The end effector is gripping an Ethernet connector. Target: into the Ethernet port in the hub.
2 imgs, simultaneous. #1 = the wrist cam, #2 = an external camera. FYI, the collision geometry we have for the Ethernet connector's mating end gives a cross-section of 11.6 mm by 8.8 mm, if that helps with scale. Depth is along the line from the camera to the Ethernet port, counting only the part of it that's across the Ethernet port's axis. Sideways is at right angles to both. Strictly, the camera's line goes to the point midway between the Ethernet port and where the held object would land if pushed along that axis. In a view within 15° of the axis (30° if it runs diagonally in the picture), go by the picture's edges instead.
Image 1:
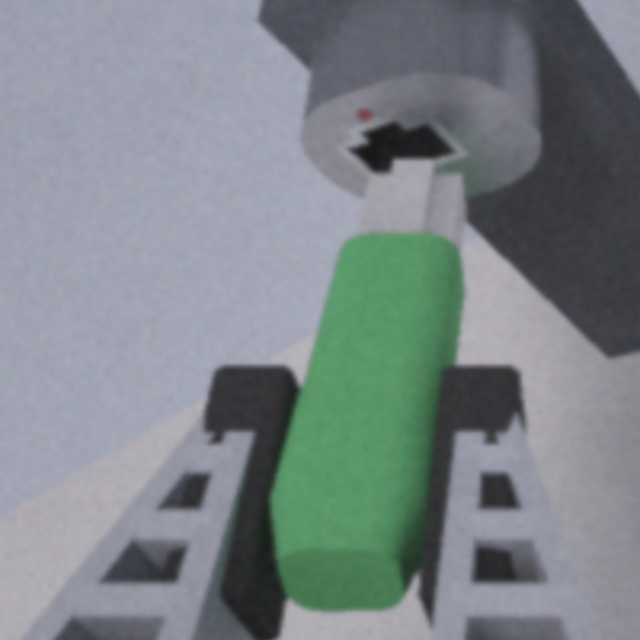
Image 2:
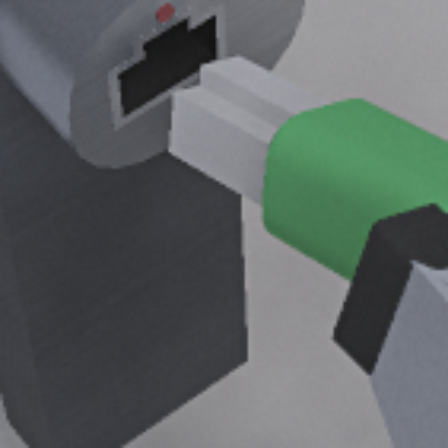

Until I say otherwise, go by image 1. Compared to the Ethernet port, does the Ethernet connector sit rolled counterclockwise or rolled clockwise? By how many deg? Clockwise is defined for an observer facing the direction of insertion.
clockwise, 24 deg
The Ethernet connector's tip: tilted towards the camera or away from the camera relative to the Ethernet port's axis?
away
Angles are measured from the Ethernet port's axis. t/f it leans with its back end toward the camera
true
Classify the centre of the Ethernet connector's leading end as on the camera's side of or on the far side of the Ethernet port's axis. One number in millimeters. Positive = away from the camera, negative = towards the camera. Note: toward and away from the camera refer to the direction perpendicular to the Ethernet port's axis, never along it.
1.4
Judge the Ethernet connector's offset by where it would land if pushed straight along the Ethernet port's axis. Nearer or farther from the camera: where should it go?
nearer
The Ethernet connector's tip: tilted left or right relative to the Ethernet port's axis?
right
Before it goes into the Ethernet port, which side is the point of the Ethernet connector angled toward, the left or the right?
It's angled toward the right.
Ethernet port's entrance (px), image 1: [402, 150]
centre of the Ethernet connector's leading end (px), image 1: [419, 193]
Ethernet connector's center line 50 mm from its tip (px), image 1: [352, 527]
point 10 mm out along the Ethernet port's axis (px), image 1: [396, 215]
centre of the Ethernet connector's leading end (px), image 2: [213, 109]
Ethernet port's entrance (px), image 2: [168, 66]
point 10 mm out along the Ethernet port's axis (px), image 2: [228, 127]
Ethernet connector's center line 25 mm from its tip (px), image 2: [388, 205]
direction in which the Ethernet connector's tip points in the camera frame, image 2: [-0.63, -0.34, 0.70]
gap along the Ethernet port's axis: 5.6 mm
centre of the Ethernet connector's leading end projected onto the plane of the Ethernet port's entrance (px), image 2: [180, 75]
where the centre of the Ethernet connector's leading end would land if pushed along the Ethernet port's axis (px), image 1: [421, 158]
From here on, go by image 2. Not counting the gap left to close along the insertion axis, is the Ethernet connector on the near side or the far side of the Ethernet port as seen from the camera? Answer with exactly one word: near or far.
far
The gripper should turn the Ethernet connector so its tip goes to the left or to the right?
So the tip goes to the right.
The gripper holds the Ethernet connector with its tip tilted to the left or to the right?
The tip is tilted to the left.
